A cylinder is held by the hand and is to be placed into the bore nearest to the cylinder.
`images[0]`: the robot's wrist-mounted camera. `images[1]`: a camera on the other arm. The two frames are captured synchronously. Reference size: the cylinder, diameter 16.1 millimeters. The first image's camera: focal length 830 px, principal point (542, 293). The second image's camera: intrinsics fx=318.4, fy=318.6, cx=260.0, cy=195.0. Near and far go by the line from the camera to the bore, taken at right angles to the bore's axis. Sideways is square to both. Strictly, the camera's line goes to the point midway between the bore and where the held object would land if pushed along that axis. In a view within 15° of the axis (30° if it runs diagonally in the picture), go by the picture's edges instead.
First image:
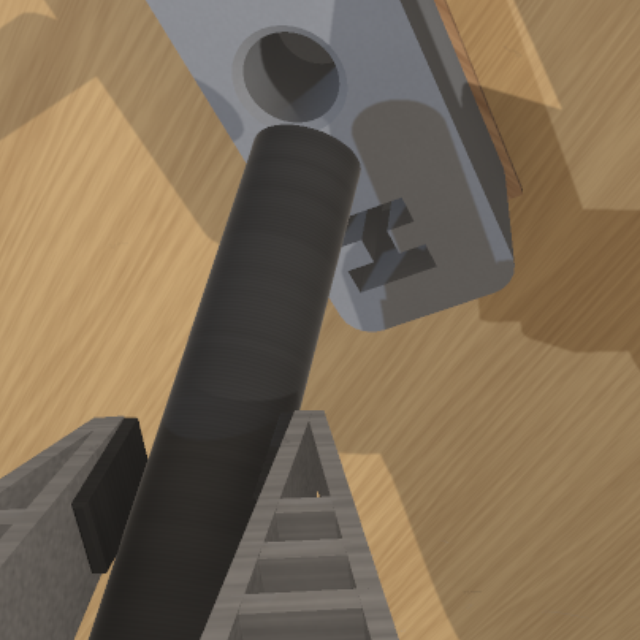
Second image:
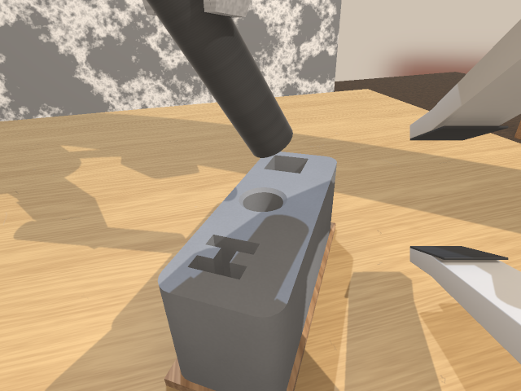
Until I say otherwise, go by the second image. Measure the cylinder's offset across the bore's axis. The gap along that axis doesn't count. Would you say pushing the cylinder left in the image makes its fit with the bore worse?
No

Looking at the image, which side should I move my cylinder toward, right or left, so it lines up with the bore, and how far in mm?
Left, 3.8 mm

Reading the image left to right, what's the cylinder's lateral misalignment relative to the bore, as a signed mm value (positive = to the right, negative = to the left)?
+3.8 mm

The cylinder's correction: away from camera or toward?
Away from the camera.

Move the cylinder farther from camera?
Yes

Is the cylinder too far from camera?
No

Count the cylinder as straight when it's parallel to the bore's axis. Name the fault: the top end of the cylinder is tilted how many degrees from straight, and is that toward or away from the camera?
17 degrees toward the camera

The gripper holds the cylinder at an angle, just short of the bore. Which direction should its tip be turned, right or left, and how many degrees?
Left, 26 degrees
